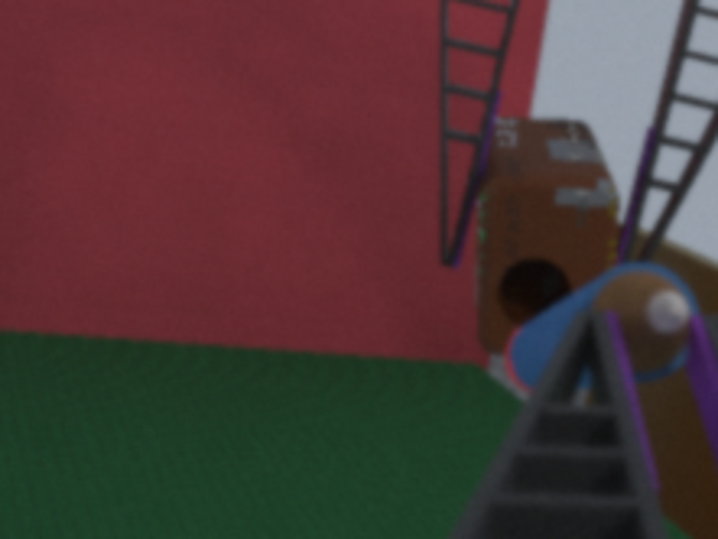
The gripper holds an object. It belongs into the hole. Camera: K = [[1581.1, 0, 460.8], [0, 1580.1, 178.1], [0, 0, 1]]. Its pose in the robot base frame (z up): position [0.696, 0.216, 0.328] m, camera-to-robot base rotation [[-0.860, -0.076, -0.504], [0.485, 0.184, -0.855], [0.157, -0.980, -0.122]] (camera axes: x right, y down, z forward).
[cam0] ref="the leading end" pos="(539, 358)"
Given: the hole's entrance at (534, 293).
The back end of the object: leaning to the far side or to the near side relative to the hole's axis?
Near side

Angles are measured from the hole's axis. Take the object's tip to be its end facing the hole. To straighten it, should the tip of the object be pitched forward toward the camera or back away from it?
The tip should be pitched forward toward the camera.

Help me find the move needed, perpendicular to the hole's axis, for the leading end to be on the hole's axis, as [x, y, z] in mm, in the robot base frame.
[0.6, 0.1, 4.0]

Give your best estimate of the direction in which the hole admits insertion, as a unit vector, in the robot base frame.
[-0.48, -0.87, 0.09]

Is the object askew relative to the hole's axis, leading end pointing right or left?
Left

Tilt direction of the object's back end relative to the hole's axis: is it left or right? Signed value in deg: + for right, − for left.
6

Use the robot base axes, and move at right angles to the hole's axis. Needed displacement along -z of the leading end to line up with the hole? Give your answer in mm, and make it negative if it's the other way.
-4.0

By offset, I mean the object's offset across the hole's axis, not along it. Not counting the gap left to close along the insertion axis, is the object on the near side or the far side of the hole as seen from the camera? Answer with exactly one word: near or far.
far

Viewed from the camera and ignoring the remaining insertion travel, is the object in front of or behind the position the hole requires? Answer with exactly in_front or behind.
behind
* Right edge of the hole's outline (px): (571, 288)
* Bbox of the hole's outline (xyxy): [497, 257, 571, 328]
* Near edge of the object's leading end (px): (534, 328)
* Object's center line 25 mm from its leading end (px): (553, 353)
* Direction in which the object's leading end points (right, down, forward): [-0.04, 0.15, 0.99]
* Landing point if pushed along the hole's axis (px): (533, 312)
